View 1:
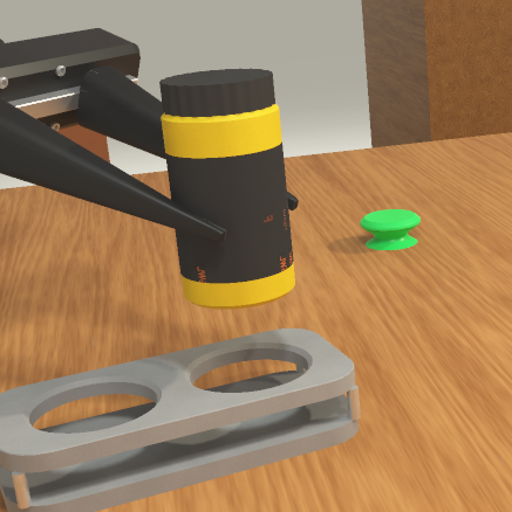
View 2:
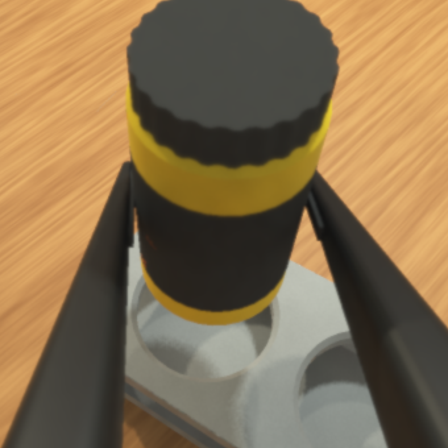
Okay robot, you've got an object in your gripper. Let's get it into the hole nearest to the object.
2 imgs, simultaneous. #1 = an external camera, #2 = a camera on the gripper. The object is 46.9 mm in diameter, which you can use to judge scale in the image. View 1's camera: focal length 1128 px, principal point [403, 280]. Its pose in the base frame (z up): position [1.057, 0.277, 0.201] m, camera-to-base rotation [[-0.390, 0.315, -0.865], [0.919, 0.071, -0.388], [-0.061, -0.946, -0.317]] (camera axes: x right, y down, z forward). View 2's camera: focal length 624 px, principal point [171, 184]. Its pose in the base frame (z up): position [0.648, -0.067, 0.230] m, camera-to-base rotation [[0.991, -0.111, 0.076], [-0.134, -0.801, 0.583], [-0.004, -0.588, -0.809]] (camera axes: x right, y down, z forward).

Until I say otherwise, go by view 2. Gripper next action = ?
It's lined up and straight, so slide it straight in.

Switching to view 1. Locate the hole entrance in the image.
[248, 366]

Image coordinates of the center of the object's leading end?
[240, 292]

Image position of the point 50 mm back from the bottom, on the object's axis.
[227, 176]

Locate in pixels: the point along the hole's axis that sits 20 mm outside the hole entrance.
[243, 323]

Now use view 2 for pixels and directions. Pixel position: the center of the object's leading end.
[212, 260]

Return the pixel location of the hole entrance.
[205, 308]

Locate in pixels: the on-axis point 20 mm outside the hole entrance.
[207, 283]

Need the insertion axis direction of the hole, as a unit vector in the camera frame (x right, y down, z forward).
[0.00, 0.59, 0.81]

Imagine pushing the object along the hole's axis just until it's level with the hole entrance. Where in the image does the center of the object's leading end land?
[208, 306]

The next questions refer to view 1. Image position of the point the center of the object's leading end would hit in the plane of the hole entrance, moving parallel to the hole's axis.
[248, 367]
